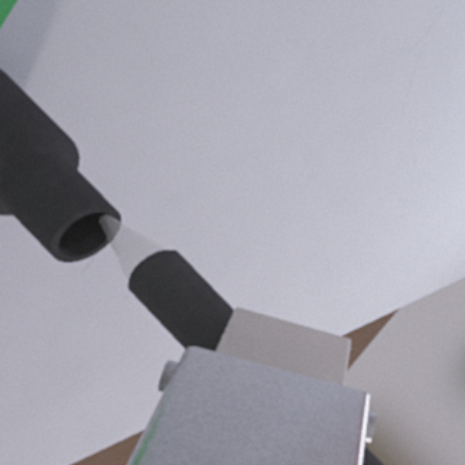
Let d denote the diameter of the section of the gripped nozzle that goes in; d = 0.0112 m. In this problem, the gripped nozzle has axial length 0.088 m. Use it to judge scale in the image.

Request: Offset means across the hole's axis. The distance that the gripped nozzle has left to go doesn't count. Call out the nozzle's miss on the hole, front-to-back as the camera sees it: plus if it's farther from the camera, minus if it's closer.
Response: -3 mm

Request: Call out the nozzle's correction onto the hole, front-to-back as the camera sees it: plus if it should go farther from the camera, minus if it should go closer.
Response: +3 mm

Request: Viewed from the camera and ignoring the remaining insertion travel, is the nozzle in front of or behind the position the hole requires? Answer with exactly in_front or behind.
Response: in_front

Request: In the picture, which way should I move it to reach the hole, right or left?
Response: left

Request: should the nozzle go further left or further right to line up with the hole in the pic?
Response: further left

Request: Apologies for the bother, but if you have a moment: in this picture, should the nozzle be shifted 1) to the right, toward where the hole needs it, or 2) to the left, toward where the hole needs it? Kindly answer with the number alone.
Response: 2
